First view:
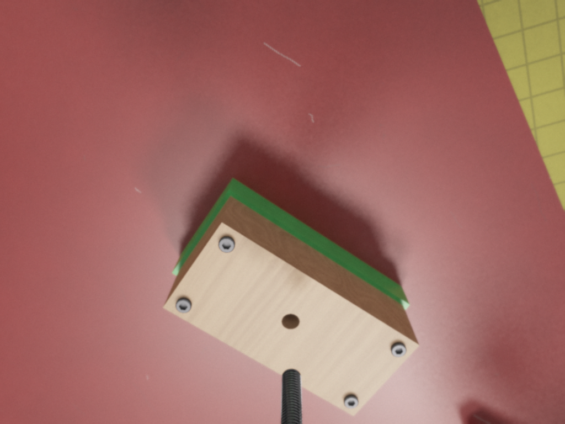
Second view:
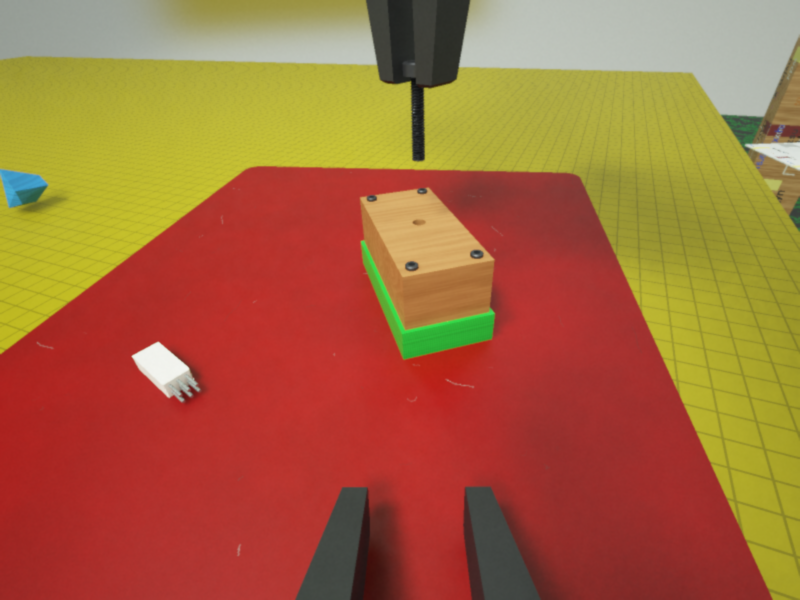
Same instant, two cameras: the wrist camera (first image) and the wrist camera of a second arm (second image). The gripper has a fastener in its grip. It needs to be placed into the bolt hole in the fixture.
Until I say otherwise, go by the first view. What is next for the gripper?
It's lined up and straight, so slide it straight in.
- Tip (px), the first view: (291, 376)
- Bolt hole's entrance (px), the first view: (290, 321)
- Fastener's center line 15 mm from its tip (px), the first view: (291, 411)
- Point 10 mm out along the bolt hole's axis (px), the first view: (290, 337)
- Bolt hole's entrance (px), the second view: (419, 222)
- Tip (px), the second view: (418, 159)
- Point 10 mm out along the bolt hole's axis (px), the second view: (418, 202)
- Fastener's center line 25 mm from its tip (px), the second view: (417, 98)
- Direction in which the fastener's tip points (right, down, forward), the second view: [0.03, 0.81, 0.58]
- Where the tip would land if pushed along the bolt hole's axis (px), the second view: (419, 222)
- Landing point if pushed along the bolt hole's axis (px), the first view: (290, 321)
